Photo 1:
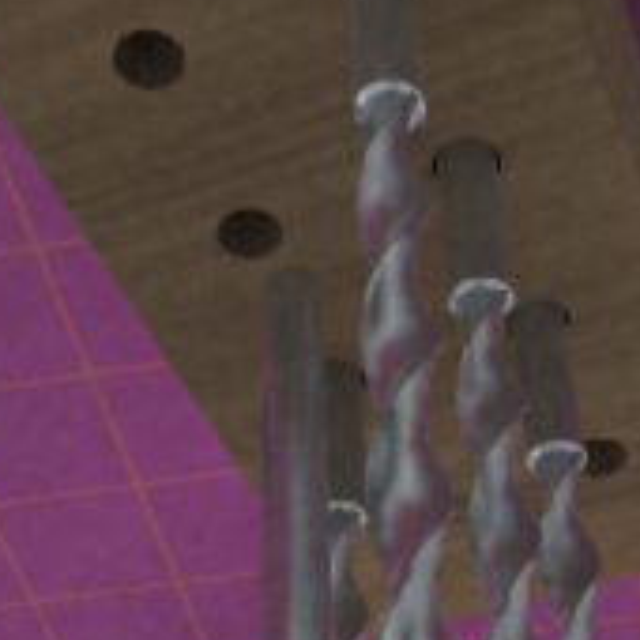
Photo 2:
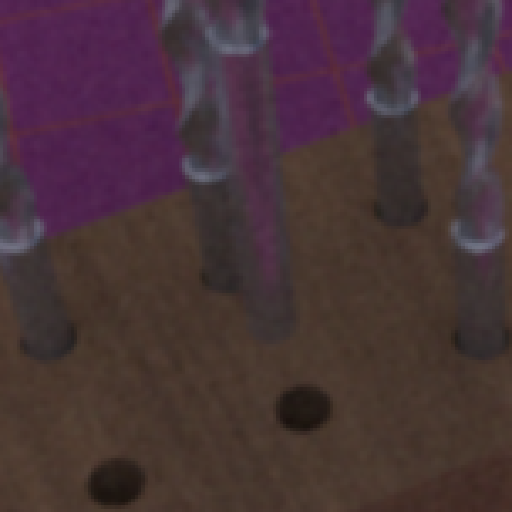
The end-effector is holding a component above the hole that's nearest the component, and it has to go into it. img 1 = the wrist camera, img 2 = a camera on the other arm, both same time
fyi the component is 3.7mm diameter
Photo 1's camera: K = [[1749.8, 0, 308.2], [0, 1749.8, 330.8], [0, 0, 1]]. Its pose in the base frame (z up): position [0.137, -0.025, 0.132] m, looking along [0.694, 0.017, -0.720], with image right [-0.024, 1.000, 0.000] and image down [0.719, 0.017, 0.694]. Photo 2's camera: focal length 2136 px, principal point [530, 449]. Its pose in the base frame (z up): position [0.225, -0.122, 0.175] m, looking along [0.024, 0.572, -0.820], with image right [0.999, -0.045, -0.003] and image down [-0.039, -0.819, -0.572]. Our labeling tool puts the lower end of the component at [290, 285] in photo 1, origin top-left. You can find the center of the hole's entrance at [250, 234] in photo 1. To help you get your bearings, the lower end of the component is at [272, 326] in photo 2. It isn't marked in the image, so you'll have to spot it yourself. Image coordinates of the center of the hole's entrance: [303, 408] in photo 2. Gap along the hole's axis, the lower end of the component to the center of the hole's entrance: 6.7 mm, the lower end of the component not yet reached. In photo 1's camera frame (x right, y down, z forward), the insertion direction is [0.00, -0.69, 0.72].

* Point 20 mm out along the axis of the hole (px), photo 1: [241, 464]
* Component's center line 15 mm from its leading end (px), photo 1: [294, 471]
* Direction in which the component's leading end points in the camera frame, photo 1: [-0.02, -0.71, 0.70]
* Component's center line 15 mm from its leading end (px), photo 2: [255, 185]
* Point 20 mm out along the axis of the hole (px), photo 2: [276, 234]
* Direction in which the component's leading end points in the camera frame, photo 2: [-0.02, 0.59, 0.81]
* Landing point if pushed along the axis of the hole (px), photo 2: [281, 381]
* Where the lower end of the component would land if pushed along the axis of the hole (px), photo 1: [291, 215]
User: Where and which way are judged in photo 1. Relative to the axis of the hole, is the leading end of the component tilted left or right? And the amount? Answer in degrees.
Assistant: Left, 1 deg
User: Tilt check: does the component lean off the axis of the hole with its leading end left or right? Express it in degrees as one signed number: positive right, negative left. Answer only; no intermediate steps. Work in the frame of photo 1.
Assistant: -1
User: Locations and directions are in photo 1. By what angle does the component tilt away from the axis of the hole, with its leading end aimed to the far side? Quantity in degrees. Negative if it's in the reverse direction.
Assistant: -1
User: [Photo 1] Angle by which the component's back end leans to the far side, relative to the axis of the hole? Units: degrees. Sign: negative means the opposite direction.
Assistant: 1
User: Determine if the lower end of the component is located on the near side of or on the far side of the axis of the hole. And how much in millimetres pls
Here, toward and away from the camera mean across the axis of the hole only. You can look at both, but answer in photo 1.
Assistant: Near side, 2 mm
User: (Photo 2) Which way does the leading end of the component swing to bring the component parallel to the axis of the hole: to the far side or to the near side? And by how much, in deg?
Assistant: Far side, 1 deg
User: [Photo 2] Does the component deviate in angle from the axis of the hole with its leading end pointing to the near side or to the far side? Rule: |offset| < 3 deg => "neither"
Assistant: neither
